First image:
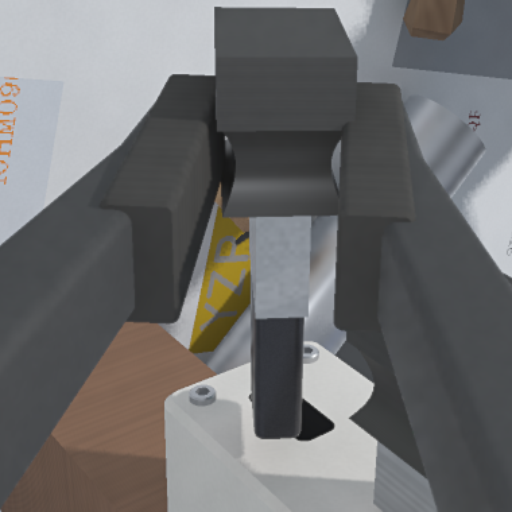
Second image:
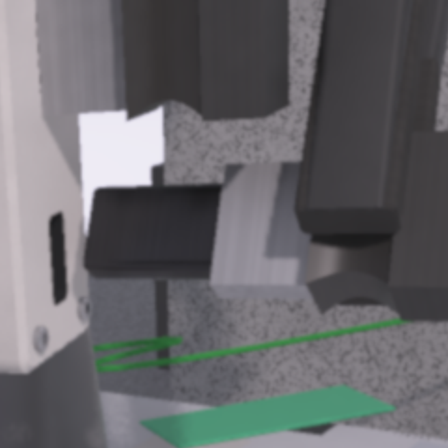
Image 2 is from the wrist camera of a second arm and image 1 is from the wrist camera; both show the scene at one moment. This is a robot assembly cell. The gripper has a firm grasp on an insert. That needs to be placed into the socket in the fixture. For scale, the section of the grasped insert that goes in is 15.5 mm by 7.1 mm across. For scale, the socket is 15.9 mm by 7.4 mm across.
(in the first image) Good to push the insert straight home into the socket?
No. Twist the insert 32 degrees counterclockwise, as seen from its back end. Shift the insert 2.5 mm right and 6.0 mm to the far side. Then slide it straight in.

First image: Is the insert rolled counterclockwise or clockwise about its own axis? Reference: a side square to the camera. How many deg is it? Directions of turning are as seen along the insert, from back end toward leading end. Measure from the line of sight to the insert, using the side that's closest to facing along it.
counterclockwise, 4 degrees

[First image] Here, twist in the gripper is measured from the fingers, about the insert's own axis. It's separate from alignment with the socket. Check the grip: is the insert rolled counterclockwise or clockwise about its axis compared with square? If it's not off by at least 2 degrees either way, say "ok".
counterclockwise
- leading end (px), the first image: x=275, y=409
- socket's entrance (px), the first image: x=291, y=411
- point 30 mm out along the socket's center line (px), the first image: x=294, y=244
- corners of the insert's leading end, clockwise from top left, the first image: x=251, y=382, x=293, y=381, x=300, y=437, x=255, y=440
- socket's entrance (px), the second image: x=58, y=258
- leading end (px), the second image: x=93, y=232
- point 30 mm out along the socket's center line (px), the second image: x=232, y=258
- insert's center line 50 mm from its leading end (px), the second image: x=400, y=229
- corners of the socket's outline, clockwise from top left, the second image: x=47, y=217, x=63, y=209, x=68, y=298, x=53, y=308
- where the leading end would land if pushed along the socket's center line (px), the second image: x=68, y=233
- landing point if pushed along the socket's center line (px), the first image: x=274, y=434
